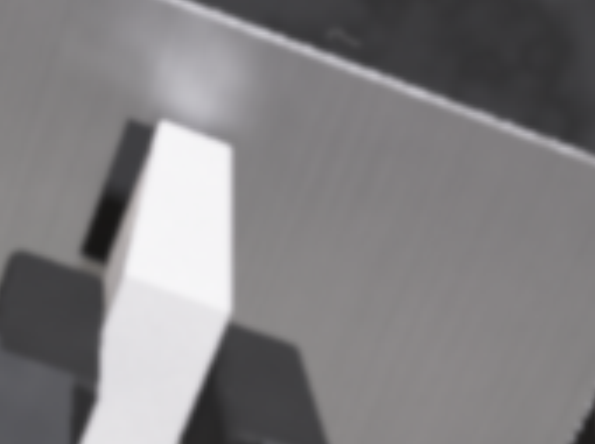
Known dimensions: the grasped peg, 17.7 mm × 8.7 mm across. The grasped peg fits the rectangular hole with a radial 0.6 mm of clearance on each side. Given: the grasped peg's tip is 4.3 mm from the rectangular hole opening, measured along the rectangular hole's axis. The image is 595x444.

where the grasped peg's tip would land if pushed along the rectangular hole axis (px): (169, 193)
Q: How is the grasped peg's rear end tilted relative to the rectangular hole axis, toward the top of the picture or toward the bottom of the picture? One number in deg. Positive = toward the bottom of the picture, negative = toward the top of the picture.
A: -1
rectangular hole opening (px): (139, 201)
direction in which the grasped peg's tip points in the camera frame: [0.05, -0.36, 0.93]
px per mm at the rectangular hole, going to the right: 8.0
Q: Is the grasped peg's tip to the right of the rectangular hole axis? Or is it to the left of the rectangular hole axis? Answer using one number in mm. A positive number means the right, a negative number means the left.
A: 3.8
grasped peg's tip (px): (169, 201)
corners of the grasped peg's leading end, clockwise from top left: (161, 121), (229, 147), (177, 279), (111, 254)
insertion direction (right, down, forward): [0.00, -0.37, 0.93]
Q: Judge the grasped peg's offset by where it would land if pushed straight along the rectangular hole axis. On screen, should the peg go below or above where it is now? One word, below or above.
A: below
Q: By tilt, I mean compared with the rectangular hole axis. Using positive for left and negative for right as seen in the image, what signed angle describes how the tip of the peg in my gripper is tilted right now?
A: -2°
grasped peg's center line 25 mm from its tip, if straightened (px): (171, 259)
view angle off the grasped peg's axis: 13 deg
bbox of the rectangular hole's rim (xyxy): [77, 117, 203, 282]
